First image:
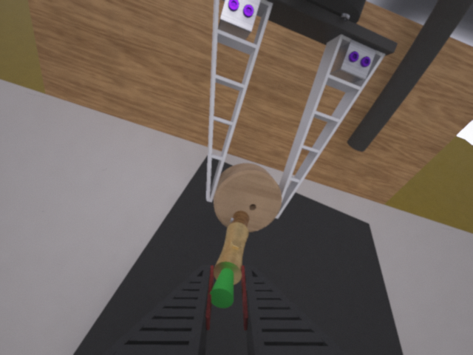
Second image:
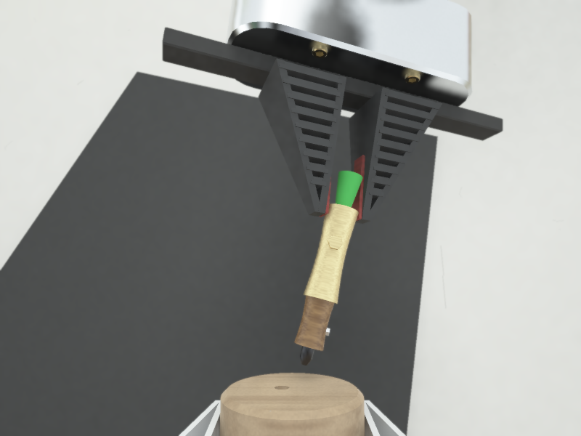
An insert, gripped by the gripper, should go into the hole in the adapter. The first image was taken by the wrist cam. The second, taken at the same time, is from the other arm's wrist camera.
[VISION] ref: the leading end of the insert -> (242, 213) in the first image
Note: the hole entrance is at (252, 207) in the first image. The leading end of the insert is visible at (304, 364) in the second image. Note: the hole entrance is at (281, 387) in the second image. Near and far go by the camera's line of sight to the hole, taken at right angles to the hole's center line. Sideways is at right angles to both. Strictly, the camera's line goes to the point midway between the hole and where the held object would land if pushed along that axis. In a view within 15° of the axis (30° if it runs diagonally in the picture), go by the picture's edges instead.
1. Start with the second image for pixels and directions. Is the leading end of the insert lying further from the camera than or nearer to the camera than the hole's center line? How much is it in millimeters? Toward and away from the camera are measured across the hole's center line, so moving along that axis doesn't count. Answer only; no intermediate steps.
further, 2.9 mm
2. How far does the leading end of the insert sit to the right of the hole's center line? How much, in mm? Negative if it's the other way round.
+6.8
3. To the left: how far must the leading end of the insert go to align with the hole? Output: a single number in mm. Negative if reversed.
+6.8
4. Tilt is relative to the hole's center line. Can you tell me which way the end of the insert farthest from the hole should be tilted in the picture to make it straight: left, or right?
Left
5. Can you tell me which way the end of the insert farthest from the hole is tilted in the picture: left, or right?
Right
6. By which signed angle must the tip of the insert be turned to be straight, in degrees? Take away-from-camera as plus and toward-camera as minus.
+4°
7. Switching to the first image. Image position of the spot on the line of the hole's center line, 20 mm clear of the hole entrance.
(260, 224)
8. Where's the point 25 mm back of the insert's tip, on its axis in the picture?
(236, 236)
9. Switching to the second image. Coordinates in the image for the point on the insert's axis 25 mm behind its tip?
(323, 285)
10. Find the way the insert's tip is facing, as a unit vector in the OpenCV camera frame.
[-0.26, 0.94, -0.21]
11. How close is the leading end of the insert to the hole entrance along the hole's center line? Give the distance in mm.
5.9 mm
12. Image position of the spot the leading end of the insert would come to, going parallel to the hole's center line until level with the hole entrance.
(304, 384)
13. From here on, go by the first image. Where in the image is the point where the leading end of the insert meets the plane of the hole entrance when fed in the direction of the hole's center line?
(240, 208)
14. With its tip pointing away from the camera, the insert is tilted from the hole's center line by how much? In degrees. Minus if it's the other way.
+6
